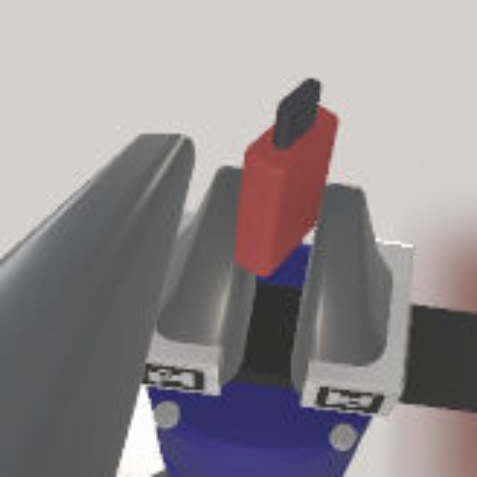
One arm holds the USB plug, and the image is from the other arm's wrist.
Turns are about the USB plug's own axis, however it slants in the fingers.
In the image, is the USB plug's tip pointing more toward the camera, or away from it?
Toward
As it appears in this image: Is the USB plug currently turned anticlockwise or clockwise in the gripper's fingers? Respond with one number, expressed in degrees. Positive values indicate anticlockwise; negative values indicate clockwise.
-26.9
